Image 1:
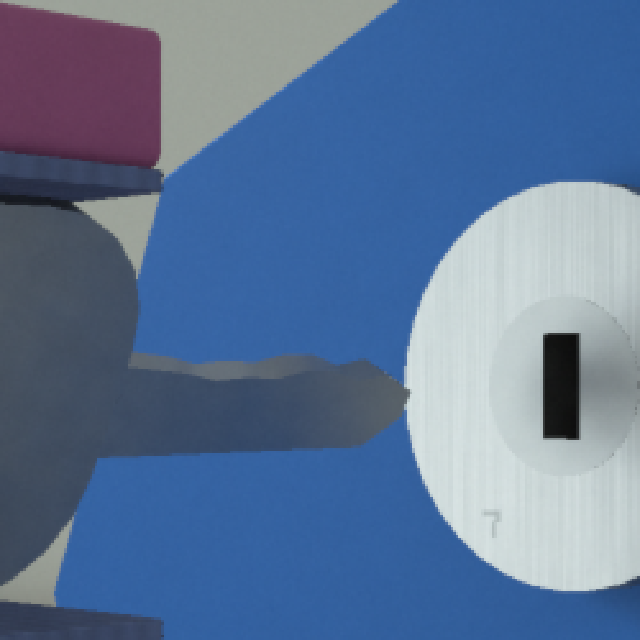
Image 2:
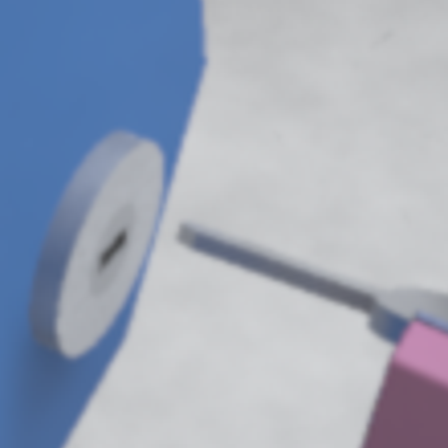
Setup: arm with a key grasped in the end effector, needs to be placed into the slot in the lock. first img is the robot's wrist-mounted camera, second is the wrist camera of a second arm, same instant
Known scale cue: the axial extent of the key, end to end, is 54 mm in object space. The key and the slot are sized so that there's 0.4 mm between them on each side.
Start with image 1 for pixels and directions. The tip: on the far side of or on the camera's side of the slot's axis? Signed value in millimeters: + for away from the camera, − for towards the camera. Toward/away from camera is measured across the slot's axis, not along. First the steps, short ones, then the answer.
Image 1: tip at [395, 395], slot at [561, 386]
Image 2: tip at [181, 230], slot at [112, 249]
Let g be the gap along the axis, d the offset away from image 1's camera, and s the offset downward in image 1
s ≈ 0.8 mm
In image 1 it looks 11.3 mm out along the axis: 0.6 g + 0.8 d = 11.3
In image 2 it looks 6.9 mm out along the axis: 0.95 g - 0.19 d - 0.23 s = 6.9
Solving: g = 8.9 mm, d = 7.4 mm
Final answer: 7.4

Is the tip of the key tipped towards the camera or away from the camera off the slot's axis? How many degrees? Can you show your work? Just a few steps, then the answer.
If it were straight, the key would be seen about 41° from end-on
It's seen about 44° from end-on
Its tail end leans 44 - 41 = 3° away from the camera, so its tip points towards the camera
Final answer: 3° towards

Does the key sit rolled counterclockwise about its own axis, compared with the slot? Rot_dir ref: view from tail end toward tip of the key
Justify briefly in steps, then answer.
Across its tip, its midline runs from [390, 408] to [400, 383]
Matched to the slot, that would run from [395, 410] to [395, 381]
So it's rolled about 29° clockwise
Final answer: No

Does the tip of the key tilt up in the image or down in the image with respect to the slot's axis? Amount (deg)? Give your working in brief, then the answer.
Tip at [395, 395]
30 mm back along its center line: [50, 403]
If it were straight, that would be at [64, 394]
The difference has a component of 8.9 px down in the image
At about 16.38 px/mm, that's 8.9 / 16.38 = 0.5 mm
Its tail end leans asin(0.5 / 30) = 1° that way, so its tip points up in the image
Final answer: 1° up

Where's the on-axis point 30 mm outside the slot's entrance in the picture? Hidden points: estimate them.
[256, 383]

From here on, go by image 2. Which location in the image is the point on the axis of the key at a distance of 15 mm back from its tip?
[293, 271]

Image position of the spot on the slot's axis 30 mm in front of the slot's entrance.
[332, 338]

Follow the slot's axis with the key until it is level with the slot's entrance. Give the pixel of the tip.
[116, 205]

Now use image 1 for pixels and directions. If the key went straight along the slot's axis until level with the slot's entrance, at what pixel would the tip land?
[477, 396]
